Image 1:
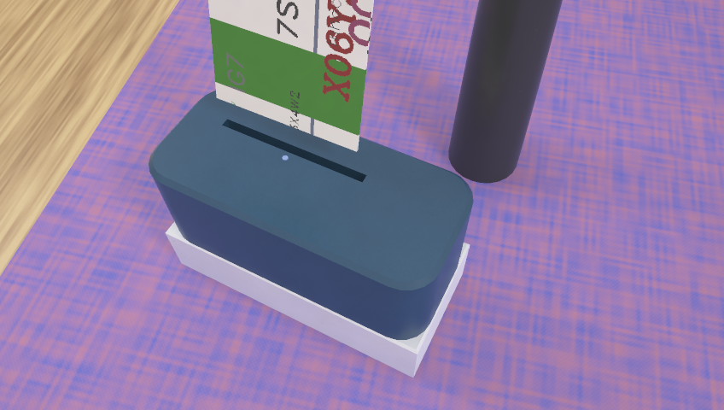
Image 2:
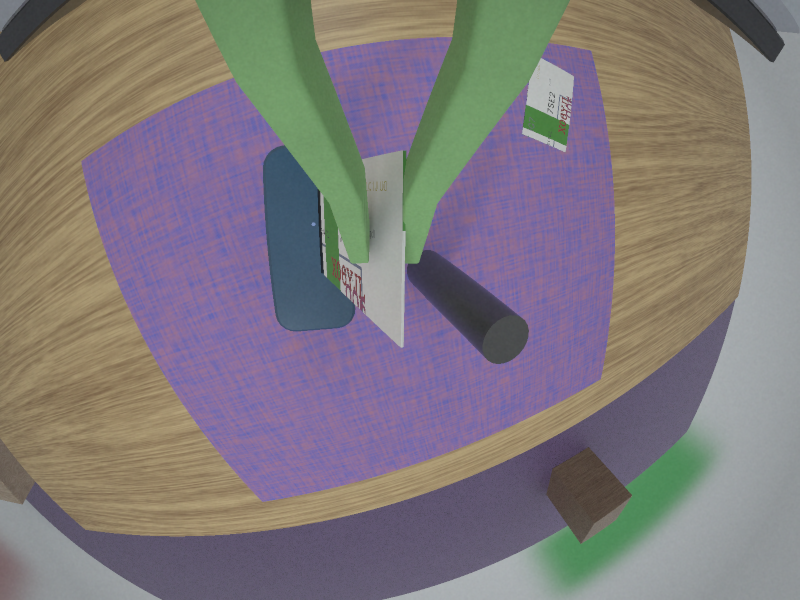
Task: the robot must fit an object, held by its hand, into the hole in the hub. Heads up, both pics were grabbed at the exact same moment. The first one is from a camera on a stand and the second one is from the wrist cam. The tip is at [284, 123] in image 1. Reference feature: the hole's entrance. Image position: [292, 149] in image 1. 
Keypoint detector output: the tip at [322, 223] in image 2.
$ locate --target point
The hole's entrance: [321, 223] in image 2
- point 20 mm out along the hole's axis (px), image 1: [285, 109]
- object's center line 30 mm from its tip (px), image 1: [285, 40]
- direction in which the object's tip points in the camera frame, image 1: [-0.09, 0.73, 0.67]
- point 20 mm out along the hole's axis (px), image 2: [321, 228]
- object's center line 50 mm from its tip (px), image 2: [355, 236]
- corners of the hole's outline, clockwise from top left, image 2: [317, 172], [323, 171], [327, 273], [321, 273]
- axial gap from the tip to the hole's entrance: 12 mm
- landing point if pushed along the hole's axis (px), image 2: [322, 220]
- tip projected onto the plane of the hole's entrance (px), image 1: [288, 147]
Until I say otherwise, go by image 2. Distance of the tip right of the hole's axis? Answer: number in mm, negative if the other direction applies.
0
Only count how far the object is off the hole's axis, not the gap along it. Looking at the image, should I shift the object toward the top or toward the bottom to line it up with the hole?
Shift it toward the bottom of the image.
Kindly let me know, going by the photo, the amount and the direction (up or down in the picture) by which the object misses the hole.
Up, 2 mm
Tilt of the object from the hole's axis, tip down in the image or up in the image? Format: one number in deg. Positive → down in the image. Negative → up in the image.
0
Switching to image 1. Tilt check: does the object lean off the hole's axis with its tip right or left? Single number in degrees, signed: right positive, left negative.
-8
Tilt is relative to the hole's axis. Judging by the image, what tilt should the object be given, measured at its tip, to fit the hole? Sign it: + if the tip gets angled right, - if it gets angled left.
8°
